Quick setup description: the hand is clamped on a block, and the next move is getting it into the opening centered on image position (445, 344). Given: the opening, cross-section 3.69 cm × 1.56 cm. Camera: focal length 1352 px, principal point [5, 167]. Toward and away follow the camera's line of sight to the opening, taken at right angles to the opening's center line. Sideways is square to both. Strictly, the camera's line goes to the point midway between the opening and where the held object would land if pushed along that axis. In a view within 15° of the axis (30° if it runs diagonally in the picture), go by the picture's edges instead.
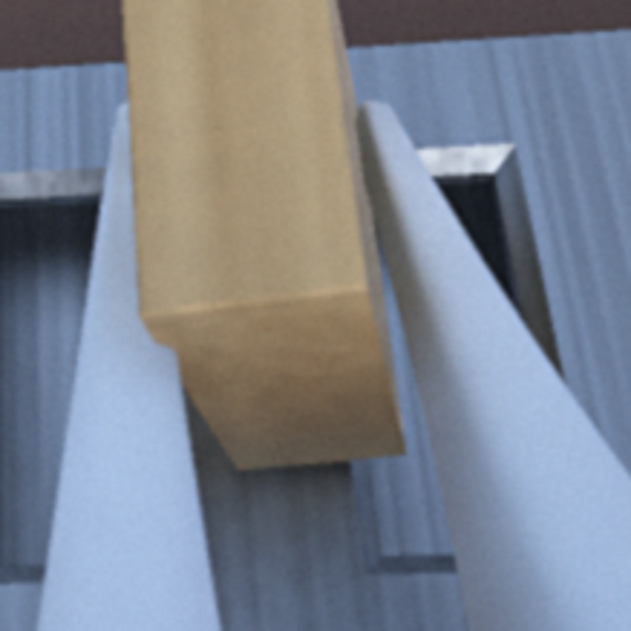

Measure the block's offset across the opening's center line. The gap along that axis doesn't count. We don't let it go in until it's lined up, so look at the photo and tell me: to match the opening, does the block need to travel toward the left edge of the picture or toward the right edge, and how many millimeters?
Toward the right edge, 14.1 mm
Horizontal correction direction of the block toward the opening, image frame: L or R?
R
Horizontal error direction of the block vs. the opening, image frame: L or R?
L
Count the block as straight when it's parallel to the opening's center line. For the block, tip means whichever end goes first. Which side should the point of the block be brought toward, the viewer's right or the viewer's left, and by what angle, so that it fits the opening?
The viewer's left, 10°
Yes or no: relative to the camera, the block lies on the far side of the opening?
Yes
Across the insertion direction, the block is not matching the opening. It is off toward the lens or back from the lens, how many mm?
Back from the lens, 1.1 mm.
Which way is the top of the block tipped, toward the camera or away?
toward
